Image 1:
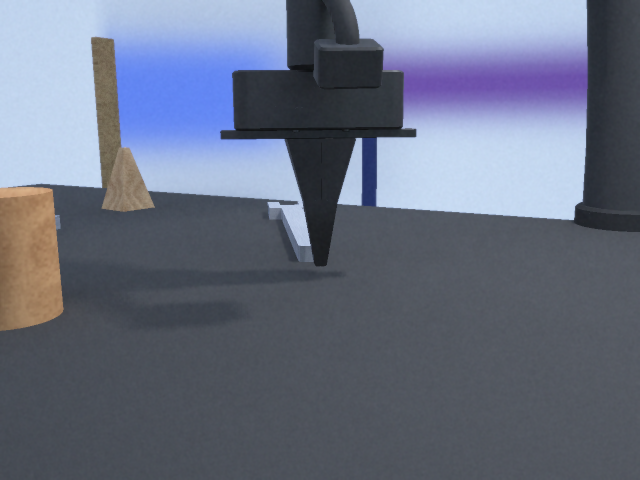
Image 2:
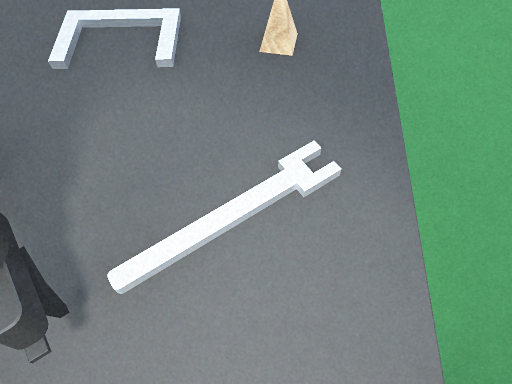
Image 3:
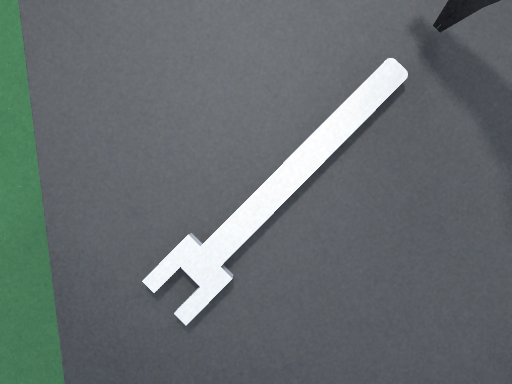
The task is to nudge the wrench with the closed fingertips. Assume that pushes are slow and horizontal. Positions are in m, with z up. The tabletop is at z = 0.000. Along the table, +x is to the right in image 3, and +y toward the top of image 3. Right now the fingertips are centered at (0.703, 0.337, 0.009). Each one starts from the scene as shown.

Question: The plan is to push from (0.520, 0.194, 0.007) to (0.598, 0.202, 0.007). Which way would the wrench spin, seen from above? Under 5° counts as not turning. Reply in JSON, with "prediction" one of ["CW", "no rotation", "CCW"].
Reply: {"prediction": "no rotation"}

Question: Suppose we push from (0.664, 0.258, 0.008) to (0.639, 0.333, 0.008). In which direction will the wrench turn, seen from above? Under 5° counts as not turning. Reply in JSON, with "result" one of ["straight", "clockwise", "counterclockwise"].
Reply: {"result": "counterclockwise"}

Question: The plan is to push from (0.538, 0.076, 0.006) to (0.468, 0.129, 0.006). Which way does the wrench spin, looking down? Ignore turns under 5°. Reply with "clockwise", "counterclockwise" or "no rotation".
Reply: clockwise

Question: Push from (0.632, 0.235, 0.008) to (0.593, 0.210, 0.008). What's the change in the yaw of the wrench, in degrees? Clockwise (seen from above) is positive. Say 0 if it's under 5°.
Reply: 0

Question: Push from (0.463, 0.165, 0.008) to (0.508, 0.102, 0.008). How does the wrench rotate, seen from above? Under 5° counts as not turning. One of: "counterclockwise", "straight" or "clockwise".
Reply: counterclockwise

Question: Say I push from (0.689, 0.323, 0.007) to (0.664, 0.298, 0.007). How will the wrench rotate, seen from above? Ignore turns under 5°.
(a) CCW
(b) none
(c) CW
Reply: b

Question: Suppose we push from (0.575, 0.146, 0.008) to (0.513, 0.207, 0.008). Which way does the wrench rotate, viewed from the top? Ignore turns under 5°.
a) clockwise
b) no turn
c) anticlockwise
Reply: a

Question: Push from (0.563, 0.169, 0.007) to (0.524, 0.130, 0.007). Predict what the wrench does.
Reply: It slides along with almost no turn.

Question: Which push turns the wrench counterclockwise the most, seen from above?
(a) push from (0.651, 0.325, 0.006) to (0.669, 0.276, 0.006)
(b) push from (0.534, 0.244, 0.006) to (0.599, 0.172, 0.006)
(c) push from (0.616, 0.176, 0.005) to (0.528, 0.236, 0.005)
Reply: (c)
